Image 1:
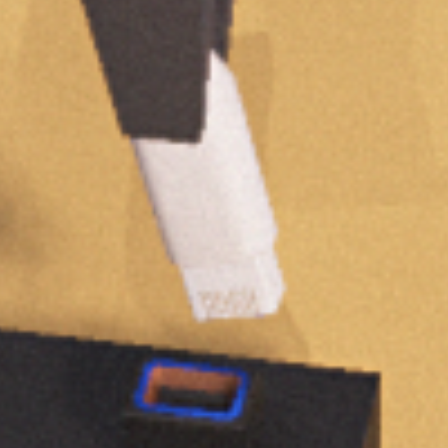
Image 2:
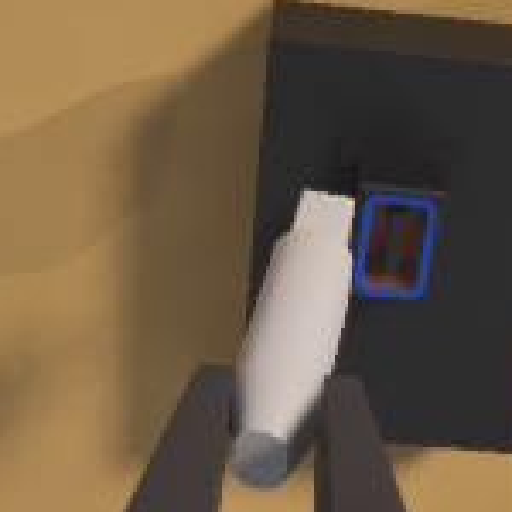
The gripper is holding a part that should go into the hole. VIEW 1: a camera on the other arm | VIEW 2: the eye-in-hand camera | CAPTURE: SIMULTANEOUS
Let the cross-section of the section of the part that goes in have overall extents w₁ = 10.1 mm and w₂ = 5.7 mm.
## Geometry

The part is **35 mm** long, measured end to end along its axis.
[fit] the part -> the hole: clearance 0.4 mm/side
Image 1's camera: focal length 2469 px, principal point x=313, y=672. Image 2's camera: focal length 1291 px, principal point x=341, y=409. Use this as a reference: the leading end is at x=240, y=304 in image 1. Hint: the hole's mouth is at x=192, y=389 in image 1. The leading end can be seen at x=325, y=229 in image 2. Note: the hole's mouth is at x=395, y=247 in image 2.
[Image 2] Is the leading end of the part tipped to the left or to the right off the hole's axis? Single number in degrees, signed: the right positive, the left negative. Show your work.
Leading end at x=325, y=229
30 mm back along its center line: x=269, y=425
If it were straight, that would be at x=324, y=370
The difference has a component of 60.4 px to the left
At about 10.88 px/mm, that's 60.4 / 10.88 = 5.6 mm
Its back end leans asin(5.6 / 30) = 11° that way, so its leading end points to the right
So: +11
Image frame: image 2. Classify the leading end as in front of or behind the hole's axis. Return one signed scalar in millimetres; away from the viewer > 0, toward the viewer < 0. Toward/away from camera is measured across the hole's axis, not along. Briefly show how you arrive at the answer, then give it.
Image 2: leading end at x=325, y=229, hole at x=395, y=247
Image 1: leading end at x=240, y=304, hole at x=192, y=389
Let g be the gap along the axis, d the offset away from image 2's camera, and s the offset to the right in image 2
s ≈ -7.8 mm
In image 2 it looks -2.8 mm out along the axis: 0.43 g + 0.9 d + 0.05 s = -2.8
In image 1 it looks 9.5 mm out along the axis: 0.71 g + 0.08 d - 0.7 s = 9.5
Solving: g = 6.3 mm, d = -5.7 mm
So: -5.7
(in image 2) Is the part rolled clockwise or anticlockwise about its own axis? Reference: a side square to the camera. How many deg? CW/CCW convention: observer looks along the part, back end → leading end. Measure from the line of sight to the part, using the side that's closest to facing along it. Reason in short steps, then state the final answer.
Across its leading end, its midline runs from x=299, y=225 to x=350, y=234
Square to the camera, that would run from x=299, y=222 to x=350, y=236
So it's rolled about 8° anticlockwise
So: Anticlockwise, 8°
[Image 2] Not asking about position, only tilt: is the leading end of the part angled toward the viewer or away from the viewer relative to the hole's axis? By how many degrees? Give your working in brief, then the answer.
Leading end at x=325, y=229
30 mm back along its center line: x=269, y=425
If it were straight, that would be at x=324, y=370
The difference has a component of 59.6 px away from the viewer
At about 9.24 px/mm, that's 59.6 / 9.24 = 6.5 mm
Its back end leans asin(6.5 / 30) = 13° that way, so its leading end points toward the viewer
So: Toward, 13°
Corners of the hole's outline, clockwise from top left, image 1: x=153, y=365, x=242, y=375, x=231, y=414, x=141, y=403
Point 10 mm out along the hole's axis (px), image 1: x=186, y=327
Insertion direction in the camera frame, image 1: [0.02, 0.62, 0.78]
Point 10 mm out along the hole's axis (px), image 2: x=399, y=287
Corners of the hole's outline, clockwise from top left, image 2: x=373, y=201, x=429, y=207, x=416, y=292, x=361, y=286
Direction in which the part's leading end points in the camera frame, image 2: [0.16, -0.71, 0.69]
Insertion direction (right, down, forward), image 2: [-0.01, -0.54, 0.84]
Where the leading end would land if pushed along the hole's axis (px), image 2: x=325, y=206
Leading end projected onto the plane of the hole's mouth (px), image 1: x=242, y=343
